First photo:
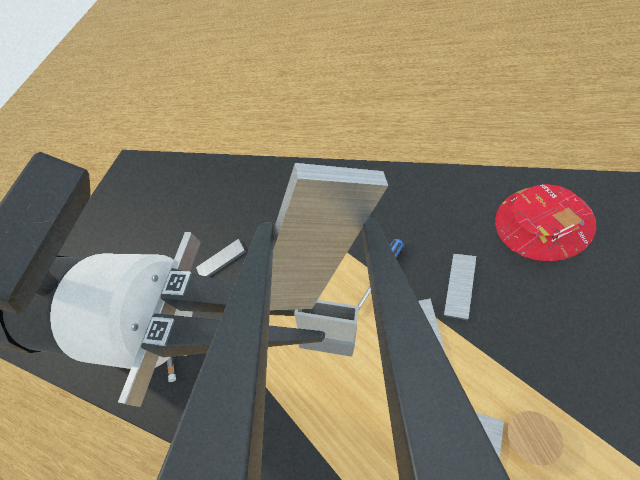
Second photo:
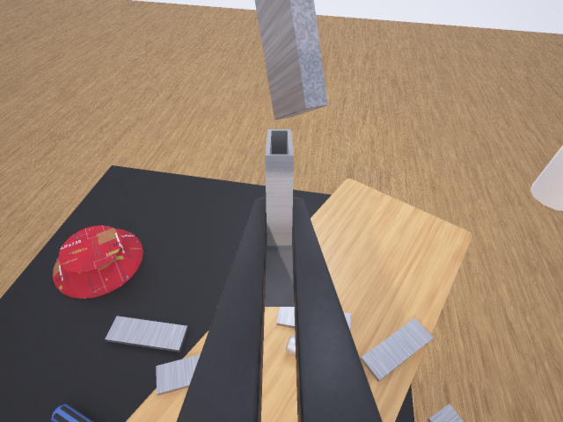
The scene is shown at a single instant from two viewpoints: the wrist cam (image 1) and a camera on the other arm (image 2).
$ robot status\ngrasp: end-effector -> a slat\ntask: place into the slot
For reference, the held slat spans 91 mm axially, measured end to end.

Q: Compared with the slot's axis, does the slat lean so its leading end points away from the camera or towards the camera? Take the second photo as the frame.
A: towards
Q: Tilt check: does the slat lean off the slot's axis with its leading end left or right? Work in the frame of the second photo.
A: right
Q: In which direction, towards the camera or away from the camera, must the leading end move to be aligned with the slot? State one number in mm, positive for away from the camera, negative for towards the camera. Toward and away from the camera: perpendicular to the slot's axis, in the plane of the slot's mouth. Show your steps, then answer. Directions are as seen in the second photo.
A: The second photo: leading end at x=297, y=113, slot at x=279, y=141
The first photo: leading end at x=282, y=304, slot at x=326, y=310
Let g be the gap along the axis, d the offset away from the second photo's camera, and s the offset to the right in the second photo
s ≈ 6.2 mm
In the second photo it looks 8.2 mm out along the axis: 0.96 g + 0.3 d - 0.01 s = 8.2
In the first photo it looks -21.9 mm across the axis (right is positive): 0.98 d - 0.19 s = -21.9
Solving: g = 15.2 mm, d = -21.1 mm
Answer: 21.1
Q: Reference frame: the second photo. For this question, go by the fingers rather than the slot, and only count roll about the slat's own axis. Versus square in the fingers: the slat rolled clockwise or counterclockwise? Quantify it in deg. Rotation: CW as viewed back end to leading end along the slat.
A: 8° counterclockwise
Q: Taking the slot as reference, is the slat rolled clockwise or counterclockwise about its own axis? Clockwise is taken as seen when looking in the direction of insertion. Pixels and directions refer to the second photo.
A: counterclockwise
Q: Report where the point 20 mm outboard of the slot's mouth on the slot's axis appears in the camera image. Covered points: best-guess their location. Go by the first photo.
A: x=326, y=296
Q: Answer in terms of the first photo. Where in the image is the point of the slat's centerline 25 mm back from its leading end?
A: x=293, y=279
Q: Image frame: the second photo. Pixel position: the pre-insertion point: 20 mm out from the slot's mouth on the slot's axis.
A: x=279, y=86
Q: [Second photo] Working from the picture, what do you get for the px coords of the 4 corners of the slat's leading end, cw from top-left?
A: x=274, y=120, x=306, y=109, x=327, y=105, x=291, y=117
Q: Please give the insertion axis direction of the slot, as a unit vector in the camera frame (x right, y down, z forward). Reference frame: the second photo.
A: [0.00, 0.87, 0.49]
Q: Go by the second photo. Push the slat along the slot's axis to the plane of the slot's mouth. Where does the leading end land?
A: x=296, y=160
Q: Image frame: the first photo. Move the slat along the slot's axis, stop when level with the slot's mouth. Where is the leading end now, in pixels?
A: x=285, y=314
